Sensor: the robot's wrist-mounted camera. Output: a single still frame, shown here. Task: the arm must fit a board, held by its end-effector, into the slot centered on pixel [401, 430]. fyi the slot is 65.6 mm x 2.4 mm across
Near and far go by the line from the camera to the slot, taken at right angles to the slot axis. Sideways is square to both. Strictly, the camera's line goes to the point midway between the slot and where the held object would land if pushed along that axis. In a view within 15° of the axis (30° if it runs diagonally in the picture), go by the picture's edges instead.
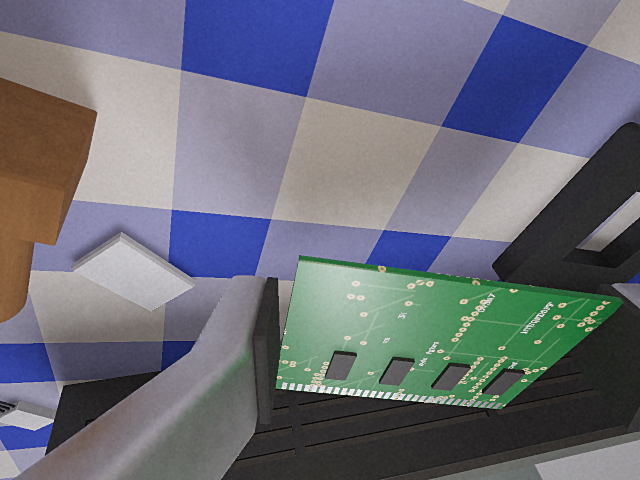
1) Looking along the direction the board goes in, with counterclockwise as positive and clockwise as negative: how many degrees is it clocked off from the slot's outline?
-12°

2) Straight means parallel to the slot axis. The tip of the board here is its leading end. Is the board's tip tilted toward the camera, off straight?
Yes.

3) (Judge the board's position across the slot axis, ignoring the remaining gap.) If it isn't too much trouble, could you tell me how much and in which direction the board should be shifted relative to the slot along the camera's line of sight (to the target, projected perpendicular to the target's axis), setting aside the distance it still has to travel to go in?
7.2 mm away from the camera

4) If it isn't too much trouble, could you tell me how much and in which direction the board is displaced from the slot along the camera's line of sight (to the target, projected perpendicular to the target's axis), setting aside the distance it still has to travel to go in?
7.2 mm toward the camera

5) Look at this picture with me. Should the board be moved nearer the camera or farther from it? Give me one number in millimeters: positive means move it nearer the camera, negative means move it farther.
-7.2 mm

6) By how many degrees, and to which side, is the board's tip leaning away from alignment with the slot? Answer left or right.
4 degrees, left

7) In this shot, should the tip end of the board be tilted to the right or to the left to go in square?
It should be tilted to the right.

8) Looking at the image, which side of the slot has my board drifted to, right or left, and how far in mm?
Left, 7.3 mm

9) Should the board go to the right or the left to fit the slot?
It should go to the right.
